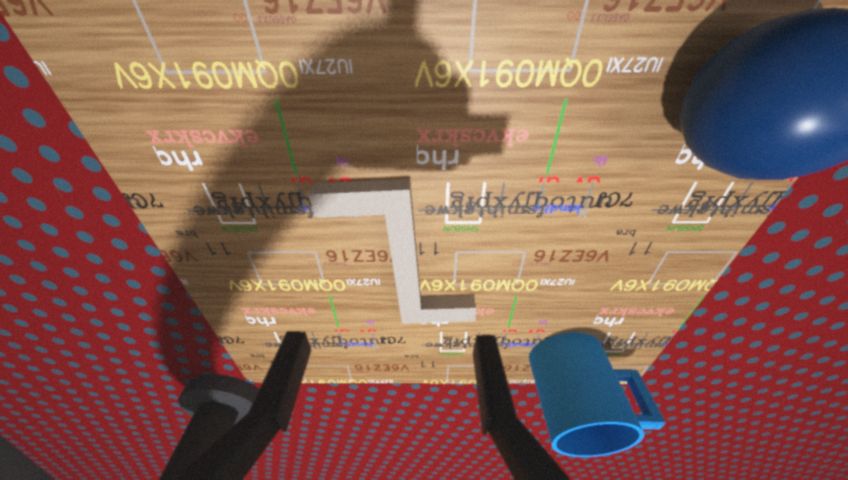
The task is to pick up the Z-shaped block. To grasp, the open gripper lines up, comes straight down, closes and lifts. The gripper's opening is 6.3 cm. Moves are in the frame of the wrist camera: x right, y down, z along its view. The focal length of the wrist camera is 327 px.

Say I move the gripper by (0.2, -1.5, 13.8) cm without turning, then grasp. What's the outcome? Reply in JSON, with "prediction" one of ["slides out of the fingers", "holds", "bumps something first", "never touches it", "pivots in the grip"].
{"prediction": "holds"}

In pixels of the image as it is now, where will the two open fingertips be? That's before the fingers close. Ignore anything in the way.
(372, 268) and (450, 270)
